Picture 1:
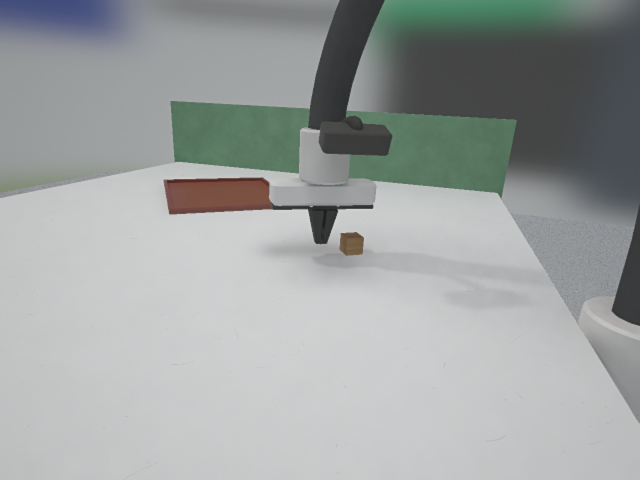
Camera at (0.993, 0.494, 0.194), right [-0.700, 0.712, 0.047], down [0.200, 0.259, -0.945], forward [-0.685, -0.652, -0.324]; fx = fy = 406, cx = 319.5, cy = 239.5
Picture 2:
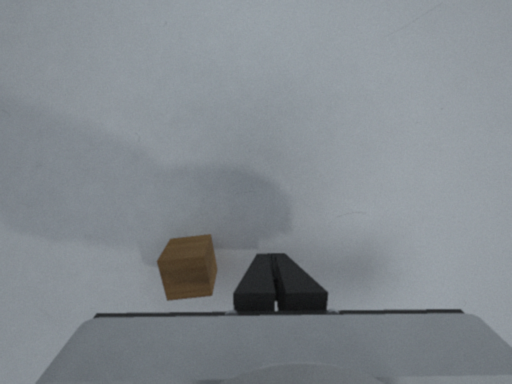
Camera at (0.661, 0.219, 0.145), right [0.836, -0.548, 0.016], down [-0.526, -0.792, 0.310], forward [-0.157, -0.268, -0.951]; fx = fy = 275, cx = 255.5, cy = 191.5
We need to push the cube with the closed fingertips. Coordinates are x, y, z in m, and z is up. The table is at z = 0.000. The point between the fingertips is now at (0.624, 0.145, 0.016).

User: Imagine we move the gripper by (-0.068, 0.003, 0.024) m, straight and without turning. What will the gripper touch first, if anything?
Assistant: Nothing
